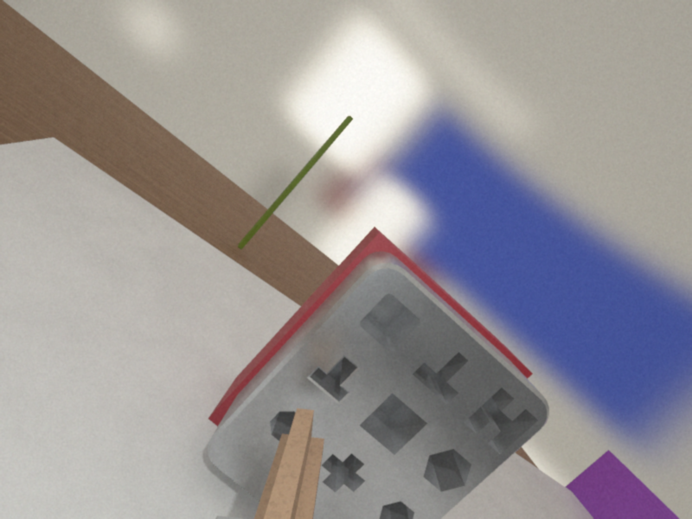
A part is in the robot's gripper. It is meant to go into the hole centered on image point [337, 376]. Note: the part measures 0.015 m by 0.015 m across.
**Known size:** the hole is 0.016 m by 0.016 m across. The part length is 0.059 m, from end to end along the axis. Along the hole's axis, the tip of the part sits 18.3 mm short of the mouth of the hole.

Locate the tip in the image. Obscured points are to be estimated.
(304, 426)

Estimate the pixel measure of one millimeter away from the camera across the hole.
2.3

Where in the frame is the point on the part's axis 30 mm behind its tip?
(287, 495)

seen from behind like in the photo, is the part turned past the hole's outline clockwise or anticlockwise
anticlockwise

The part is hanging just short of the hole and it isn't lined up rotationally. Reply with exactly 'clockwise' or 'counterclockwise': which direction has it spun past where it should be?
counterclockwise

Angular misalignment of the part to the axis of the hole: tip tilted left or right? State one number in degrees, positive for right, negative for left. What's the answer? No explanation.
0

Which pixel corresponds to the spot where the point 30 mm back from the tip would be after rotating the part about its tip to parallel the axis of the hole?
(288, 494)

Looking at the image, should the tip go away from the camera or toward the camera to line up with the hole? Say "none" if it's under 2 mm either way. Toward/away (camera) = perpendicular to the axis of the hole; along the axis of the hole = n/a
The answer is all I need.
toward

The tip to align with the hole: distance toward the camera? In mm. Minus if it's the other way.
+11

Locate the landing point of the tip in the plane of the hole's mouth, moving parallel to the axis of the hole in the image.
(310, 398)

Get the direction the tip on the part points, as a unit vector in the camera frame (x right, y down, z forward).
[0.04, -0.17, 0.98]
